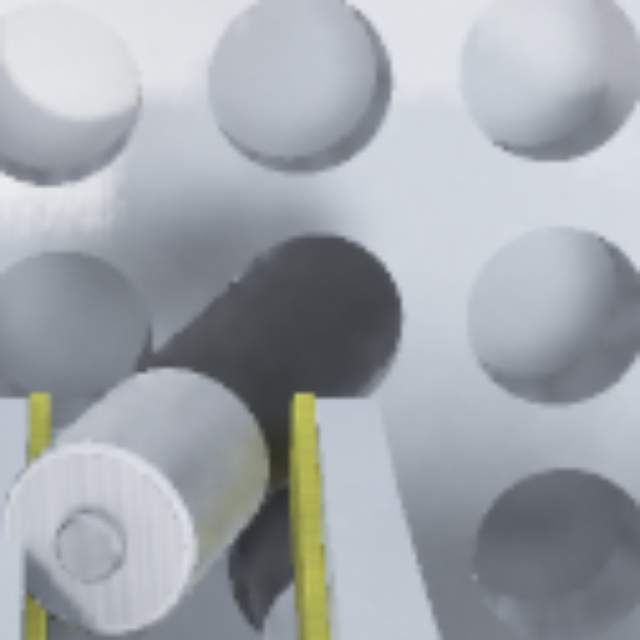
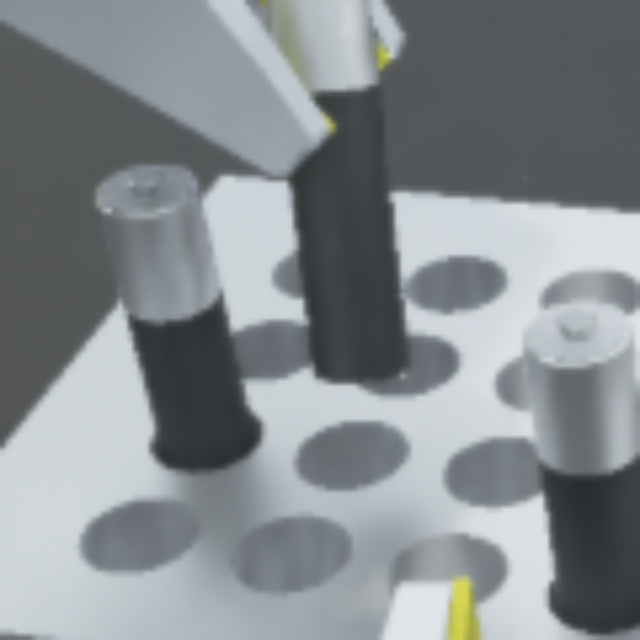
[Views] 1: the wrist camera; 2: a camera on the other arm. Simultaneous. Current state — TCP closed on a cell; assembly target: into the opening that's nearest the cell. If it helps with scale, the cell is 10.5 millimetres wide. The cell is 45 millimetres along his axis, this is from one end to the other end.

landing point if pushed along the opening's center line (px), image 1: [312, 282]
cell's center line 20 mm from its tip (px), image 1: [235, 400]
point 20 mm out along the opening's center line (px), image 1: [334, 381]
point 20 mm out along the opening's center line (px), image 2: [322, 304]
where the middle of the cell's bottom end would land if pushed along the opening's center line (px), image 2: [378, 459]
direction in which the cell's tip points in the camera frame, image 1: [0.34, -0.26, 0.90]
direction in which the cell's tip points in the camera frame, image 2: [0.06, 0.96, 0.29]
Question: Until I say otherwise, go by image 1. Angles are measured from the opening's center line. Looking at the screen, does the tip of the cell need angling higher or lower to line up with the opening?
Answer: Lower
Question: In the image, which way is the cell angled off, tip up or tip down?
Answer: Tip up
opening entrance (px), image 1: [309, 328]
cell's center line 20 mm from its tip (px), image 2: [340, 188]
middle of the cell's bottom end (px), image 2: [362, 373]
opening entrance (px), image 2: [352, 454]
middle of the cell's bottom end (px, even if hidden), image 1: [326, 309]
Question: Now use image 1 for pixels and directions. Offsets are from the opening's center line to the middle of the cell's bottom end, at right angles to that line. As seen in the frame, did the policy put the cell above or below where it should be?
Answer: Above
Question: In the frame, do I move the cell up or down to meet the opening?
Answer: down
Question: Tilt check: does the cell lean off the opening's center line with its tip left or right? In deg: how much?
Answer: 20° right
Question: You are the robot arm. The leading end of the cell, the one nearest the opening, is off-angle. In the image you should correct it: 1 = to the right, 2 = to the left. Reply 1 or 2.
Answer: 2
